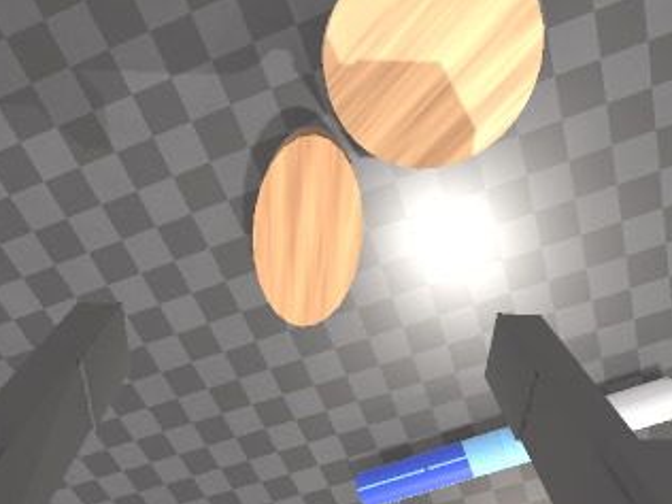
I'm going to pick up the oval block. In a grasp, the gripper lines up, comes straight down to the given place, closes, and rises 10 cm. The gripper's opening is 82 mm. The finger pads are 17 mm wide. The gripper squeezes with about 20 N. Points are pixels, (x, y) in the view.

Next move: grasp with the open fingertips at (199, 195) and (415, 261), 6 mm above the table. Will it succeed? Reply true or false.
true
